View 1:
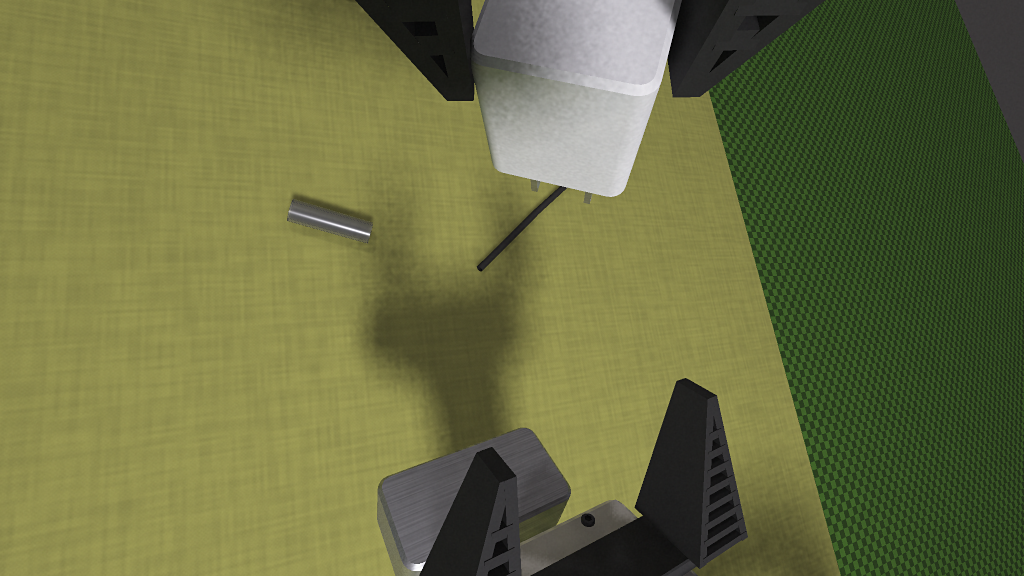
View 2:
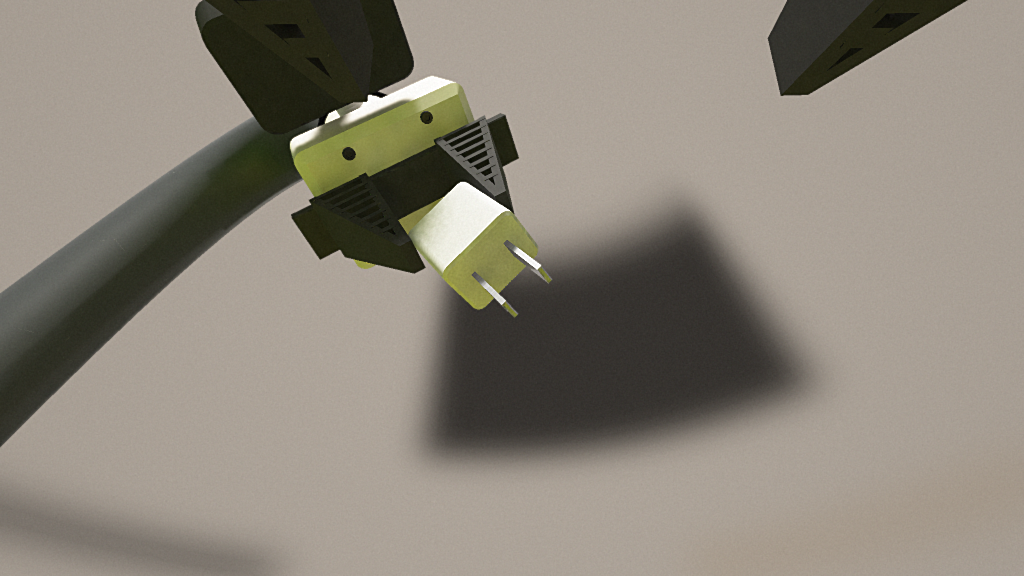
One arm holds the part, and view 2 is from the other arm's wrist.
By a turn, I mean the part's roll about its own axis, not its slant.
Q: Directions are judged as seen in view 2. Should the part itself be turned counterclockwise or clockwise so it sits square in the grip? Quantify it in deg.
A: Clockwise, 17.0 deg
